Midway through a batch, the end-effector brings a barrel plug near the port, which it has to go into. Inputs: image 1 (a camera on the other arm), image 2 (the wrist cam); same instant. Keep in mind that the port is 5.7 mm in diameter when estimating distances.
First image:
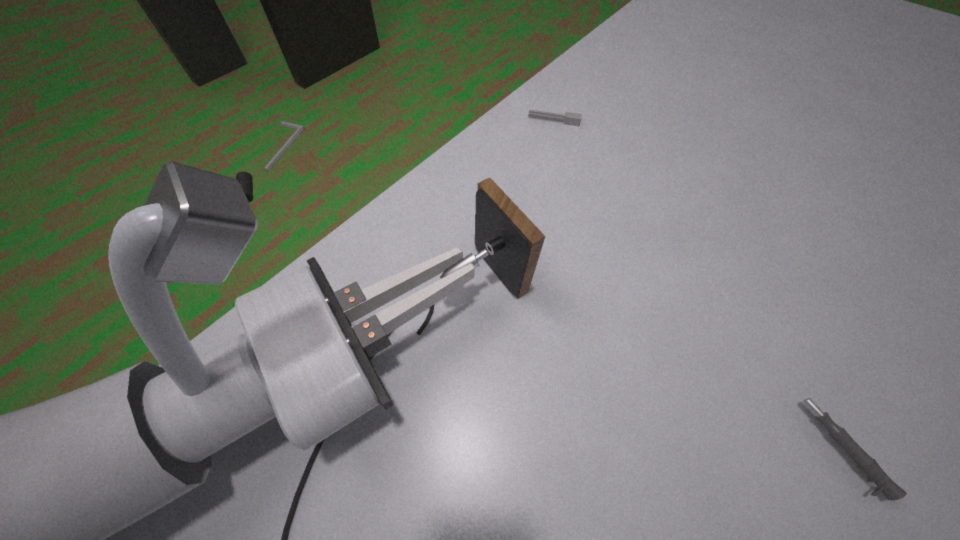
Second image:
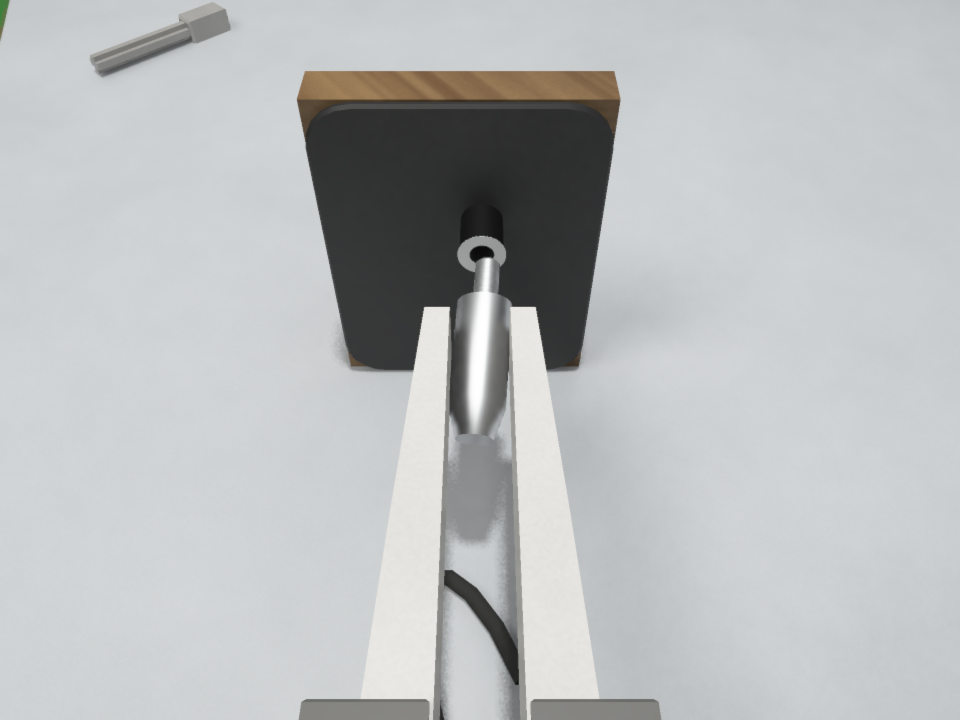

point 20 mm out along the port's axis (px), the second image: x=481, y=318
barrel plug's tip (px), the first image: x=487, y=251
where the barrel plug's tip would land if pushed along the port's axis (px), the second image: x=487, y=253
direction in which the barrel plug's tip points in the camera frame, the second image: [0.07, -0.91, 0.40]
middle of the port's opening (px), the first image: x=489, y=248
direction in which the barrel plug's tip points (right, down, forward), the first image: [0.84, -0.55, 0.02]
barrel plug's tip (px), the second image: x=488, y=261
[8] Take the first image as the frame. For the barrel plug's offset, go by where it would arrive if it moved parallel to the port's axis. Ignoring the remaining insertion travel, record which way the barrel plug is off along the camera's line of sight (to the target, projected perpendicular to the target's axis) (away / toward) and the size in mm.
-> Toward, 1.1 mm
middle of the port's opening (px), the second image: x=481, y=254
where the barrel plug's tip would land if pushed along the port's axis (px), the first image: x=490, y=249
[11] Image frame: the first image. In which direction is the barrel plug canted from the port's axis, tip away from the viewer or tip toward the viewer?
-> toward
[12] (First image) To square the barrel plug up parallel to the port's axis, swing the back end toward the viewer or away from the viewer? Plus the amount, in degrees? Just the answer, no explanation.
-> toward, 17°
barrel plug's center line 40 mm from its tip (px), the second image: x=474, y=431
